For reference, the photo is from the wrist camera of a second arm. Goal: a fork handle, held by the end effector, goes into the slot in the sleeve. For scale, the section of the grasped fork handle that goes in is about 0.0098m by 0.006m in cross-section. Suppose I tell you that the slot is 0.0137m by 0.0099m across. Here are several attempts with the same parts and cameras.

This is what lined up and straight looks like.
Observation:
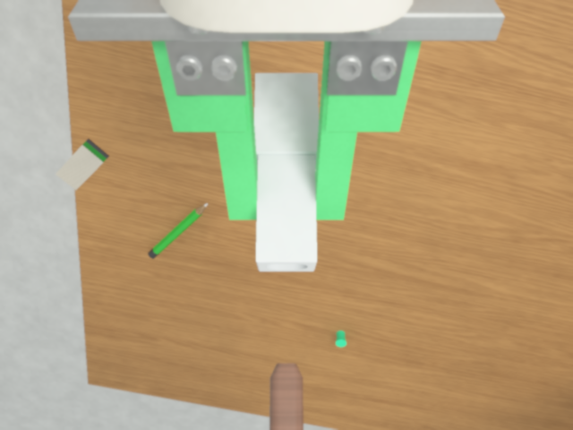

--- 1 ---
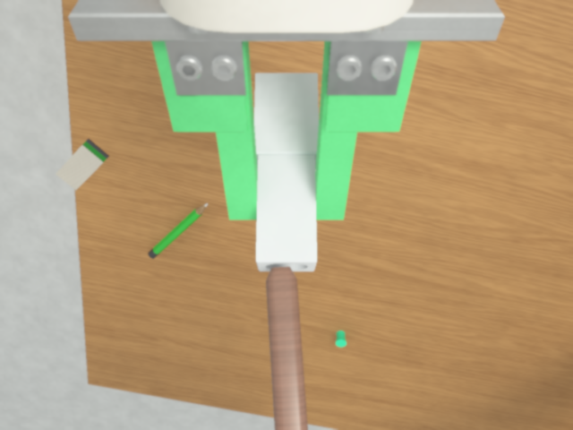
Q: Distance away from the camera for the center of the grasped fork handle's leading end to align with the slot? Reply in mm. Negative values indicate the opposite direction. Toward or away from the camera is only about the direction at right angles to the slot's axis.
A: +4

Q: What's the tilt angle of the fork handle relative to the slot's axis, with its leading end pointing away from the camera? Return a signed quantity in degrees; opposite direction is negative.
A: -9

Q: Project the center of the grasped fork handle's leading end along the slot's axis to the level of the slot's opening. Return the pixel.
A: x=280, y=264

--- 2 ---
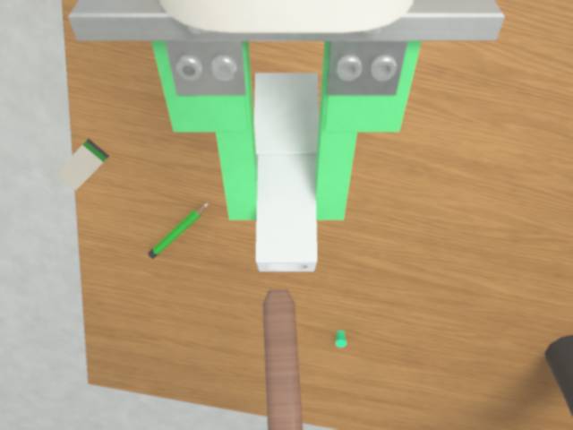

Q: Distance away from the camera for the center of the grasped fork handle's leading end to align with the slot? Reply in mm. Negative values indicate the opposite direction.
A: +6

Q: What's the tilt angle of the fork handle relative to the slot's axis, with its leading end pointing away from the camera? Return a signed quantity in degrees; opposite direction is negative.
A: 0

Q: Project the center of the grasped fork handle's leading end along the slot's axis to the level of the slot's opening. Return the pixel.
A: x=278, y=262

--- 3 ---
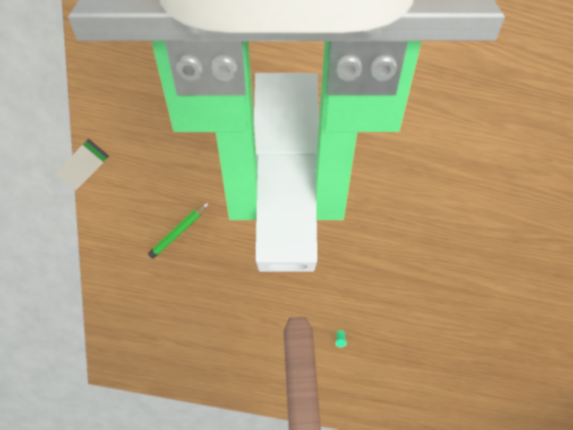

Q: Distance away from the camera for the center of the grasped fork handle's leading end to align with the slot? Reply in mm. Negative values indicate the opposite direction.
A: -10

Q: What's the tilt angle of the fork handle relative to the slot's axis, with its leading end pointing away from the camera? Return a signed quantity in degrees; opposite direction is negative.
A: +4

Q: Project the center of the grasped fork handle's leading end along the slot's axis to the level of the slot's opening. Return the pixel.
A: x=297, y=273

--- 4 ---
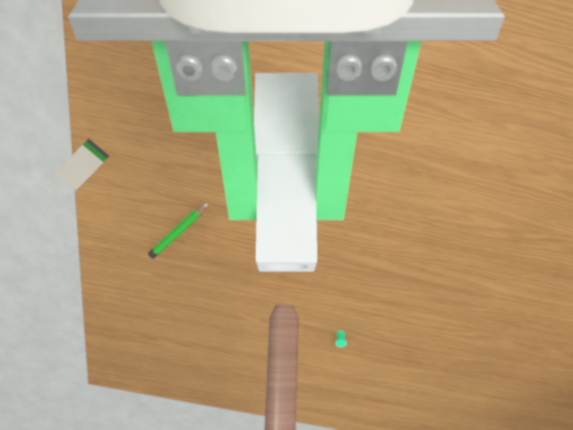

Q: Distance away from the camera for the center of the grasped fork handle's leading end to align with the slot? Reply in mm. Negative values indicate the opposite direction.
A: -4

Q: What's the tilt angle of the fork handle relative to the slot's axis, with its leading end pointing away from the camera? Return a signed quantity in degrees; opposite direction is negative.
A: -6

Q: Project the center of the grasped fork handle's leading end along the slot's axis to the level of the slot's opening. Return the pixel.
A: x=284, y=269

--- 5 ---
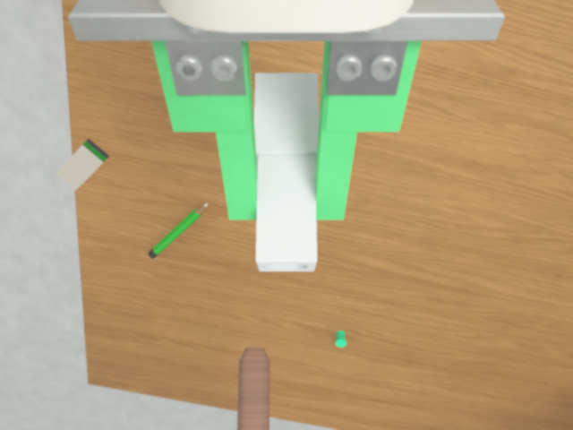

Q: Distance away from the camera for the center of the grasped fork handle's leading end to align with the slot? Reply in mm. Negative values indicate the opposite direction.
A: -8

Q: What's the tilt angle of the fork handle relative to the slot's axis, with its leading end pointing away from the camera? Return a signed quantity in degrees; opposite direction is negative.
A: +1

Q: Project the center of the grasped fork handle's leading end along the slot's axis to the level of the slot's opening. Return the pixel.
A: x=256, y=271

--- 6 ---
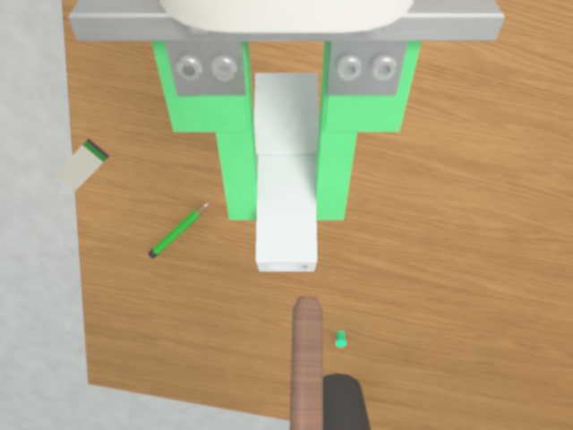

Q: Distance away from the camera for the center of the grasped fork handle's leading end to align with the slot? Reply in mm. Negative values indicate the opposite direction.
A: +3

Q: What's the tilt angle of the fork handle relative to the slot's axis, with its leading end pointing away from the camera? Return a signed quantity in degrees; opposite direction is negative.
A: +1

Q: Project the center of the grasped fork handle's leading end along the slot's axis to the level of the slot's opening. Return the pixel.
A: x=307, y=265

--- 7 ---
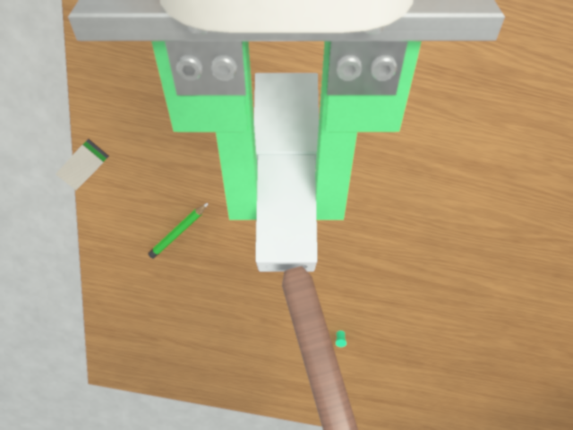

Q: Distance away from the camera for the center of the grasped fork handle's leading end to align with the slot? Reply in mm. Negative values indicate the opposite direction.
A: +5

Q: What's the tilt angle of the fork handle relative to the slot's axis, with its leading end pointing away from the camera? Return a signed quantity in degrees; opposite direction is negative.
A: -6

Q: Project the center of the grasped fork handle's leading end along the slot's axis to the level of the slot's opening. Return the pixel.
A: x=293, y=263
